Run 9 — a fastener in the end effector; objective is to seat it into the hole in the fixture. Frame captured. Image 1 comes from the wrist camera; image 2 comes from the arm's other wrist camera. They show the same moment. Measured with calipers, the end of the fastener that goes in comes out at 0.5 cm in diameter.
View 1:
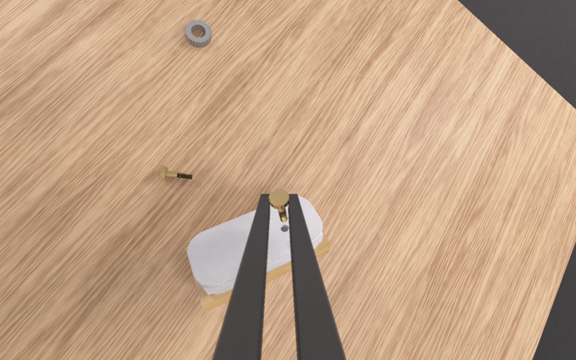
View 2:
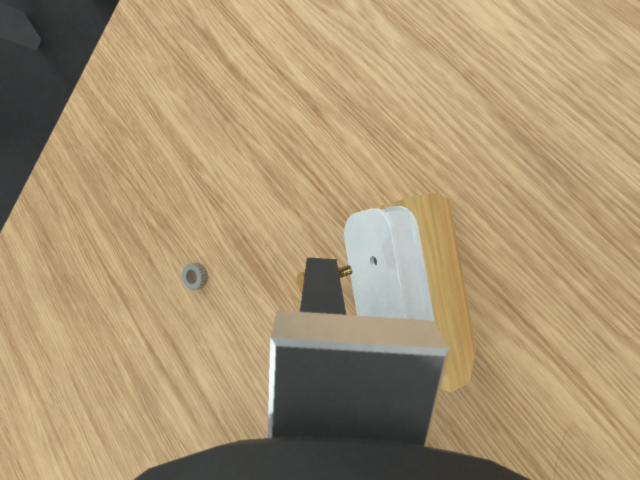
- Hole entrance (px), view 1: [284, 228]
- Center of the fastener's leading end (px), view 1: [283, 219]
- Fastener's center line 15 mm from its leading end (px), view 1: [281, 207]
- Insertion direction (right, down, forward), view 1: [0.00, 0.61, 0.79]
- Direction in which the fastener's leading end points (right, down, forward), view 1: [0.12, 0.61, 0.78]
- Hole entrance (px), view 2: [373, 261]
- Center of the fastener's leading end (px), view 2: [349, 269]
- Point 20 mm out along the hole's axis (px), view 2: [341, 268]
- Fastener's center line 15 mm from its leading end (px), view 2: [323, 278]
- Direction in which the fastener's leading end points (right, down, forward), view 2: [0.85, -0.24, 0.47]
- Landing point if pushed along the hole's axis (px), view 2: [375, 264]
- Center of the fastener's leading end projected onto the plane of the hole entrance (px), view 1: [283, 230]
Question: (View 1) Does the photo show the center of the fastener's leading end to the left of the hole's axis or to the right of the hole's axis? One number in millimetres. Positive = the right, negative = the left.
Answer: -0.6
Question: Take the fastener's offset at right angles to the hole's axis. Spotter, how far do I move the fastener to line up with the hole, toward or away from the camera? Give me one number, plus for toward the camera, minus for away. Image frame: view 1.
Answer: -1.8 mm
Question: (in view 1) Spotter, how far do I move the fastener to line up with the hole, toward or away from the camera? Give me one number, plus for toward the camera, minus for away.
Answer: -1.8 mm
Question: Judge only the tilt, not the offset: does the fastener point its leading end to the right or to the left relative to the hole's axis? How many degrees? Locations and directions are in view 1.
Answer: 7 degrees right
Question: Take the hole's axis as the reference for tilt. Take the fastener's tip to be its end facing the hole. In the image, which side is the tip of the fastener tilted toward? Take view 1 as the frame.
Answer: Right
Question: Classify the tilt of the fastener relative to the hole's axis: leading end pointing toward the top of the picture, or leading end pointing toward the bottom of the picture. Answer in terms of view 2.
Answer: Up
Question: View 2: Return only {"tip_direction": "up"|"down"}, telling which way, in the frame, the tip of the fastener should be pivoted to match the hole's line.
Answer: {"tip_direction": "down"}
